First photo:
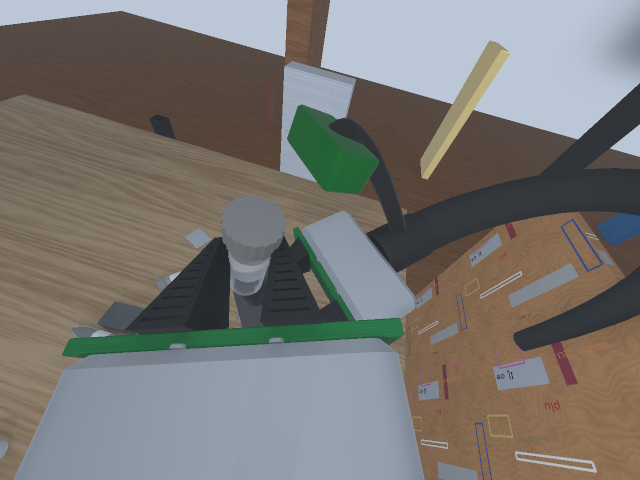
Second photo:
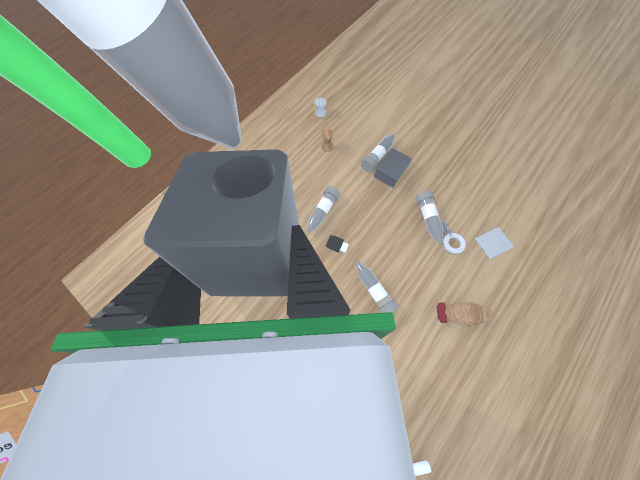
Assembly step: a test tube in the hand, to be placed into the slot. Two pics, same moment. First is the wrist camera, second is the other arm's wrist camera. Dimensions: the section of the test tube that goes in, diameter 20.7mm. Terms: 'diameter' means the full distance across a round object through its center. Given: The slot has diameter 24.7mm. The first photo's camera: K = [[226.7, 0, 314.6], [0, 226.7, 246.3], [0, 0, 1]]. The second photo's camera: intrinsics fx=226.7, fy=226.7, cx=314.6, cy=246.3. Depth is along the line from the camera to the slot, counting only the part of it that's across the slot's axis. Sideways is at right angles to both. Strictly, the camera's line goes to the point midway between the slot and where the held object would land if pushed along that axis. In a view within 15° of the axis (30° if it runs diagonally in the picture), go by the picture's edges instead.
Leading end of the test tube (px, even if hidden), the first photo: (244, 289)
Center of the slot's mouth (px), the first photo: (256, 290)
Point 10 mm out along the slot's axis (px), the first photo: (252, 285)
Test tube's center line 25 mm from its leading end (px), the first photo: (246, 276)
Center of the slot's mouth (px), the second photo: (243, 175)
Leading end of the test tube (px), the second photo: (235, 142)
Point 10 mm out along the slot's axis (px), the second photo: (234, 152)
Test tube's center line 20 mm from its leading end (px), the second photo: (198, 97)
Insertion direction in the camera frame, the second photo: [0.05, 0.53, 0.85]
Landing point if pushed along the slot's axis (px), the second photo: (244, 165)
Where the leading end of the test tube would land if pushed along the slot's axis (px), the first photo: (249, 294)

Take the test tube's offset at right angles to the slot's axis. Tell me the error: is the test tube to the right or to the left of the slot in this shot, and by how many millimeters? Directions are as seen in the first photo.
To the left, 5.1 millimeters

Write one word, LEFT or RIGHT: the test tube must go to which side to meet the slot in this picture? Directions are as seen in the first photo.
RIGHT

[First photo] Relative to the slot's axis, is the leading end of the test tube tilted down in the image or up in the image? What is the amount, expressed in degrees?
1.0° down

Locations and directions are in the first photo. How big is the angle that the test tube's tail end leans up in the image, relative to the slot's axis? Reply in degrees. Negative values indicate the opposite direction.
1.0

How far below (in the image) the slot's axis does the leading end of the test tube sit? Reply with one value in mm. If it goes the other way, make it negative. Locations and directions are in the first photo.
3.3

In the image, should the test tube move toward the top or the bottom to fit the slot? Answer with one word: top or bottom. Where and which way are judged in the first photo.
top

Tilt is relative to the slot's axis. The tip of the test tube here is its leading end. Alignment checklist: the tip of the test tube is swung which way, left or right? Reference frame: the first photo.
left

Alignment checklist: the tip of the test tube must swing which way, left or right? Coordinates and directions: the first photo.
right
